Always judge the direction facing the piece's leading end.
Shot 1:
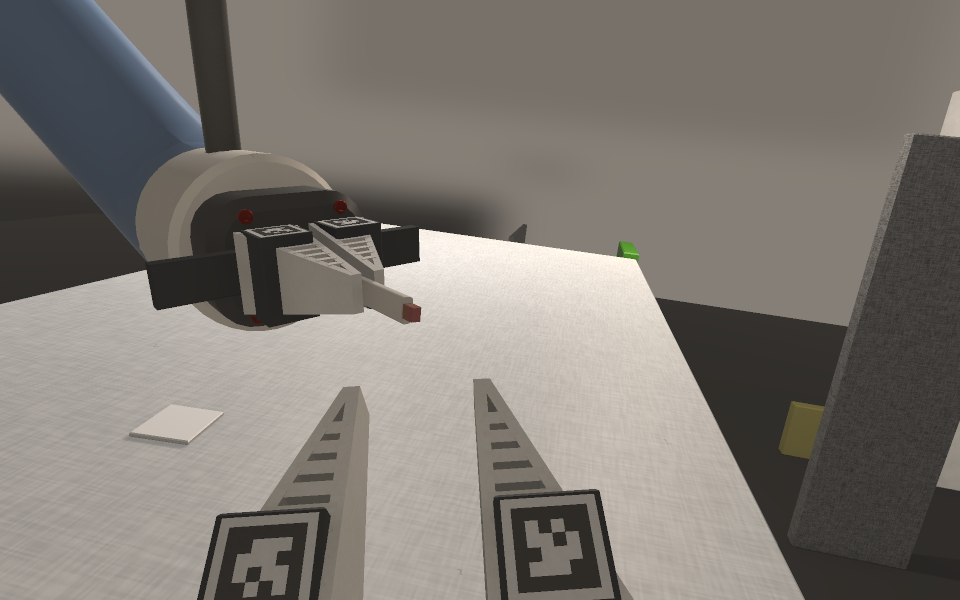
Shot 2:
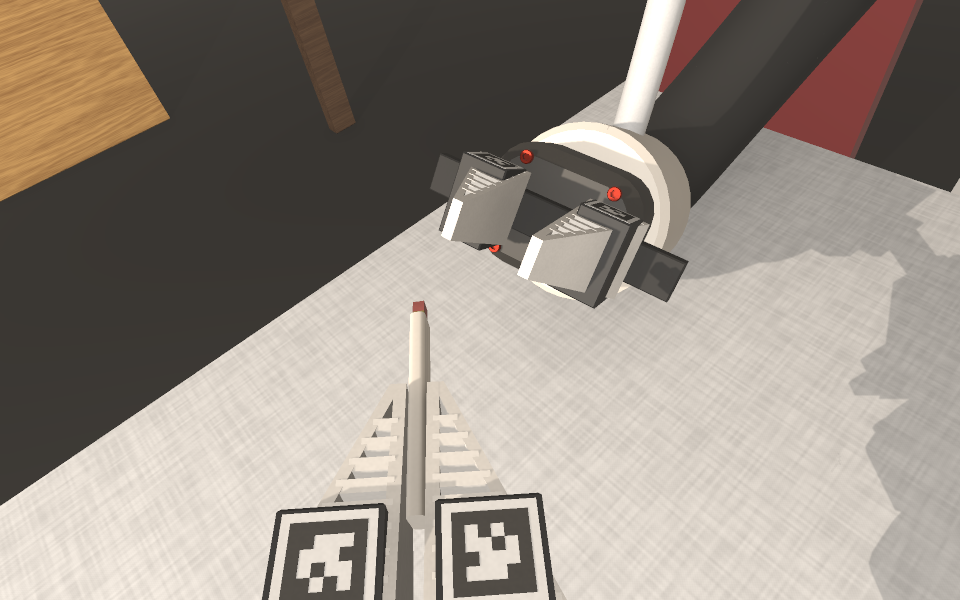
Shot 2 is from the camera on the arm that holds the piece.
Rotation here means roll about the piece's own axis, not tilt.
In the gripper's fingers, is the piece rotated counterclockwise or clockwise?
Clockwise
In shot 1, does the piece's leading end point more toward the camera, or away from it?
Toward
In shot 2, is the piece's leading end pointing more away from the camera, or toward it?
Away
